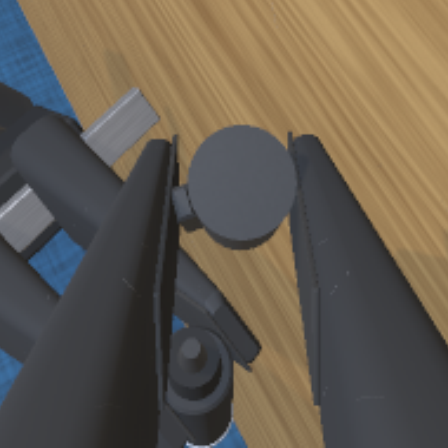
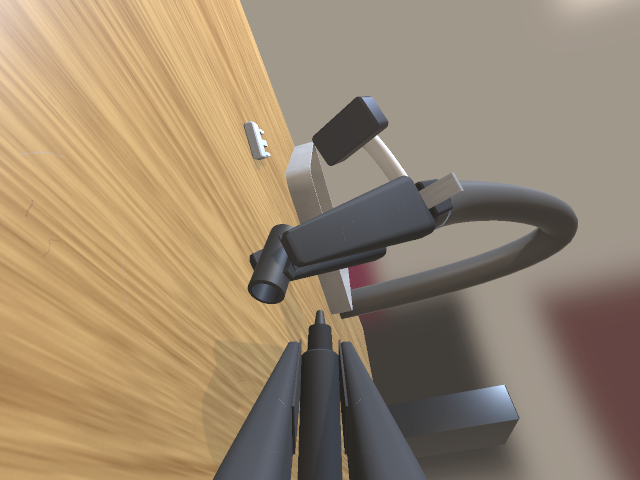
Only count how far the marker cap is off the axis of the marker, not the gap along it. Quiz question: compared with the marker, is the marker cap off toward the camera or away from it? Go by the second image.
Toward it
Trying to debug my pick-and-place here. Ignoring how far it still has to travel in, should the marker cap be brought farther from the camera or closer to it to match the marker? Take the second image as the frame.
Farther
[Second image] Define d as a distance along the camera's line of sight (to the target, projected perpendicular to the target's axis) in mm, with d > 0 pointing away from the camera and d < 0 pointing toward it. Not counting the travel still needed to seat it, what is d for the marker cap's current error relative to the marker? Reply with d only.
-7
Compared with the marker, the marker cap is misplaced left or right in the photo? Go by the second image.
Left
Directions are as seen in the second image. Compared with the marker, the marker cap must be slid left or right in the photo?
Right
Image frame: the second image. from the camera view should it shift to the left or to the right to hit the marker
to the right
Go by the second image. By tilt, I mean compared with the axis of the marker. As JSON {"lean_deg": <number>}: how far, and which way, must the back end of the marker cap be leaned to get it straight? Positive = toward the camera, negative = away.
{"lean_deg": 8}
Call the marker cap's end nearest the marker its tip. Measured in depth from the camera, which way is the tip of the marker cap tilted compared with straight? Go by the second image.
Toward the camera
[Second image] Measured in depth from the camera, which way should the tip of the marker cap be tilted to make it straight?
Away from the camera
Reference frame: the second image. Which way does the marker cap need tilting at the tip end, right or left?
Right
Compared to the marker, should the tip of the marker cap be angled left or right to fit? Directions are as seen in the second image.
Right.
